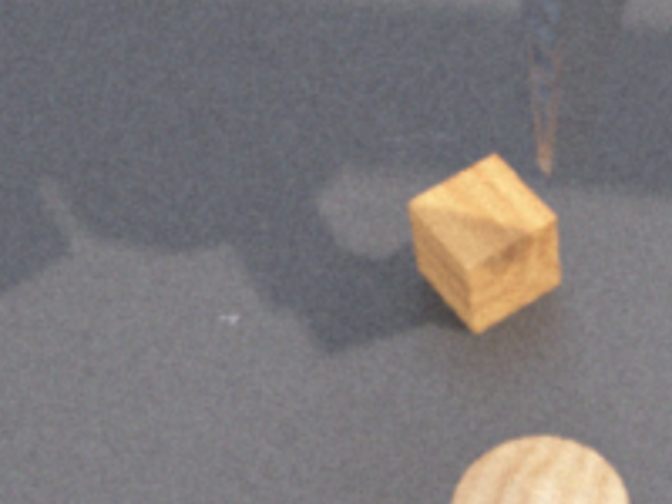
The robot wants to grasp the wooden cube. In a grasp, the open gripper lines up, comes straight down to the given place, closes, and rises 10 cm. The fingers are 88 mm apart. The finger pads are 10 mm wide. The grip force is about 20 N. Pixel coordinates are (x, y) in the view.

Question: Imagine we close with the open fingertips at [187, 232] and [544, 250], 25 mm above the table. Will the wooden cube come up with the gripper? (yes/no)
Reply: no
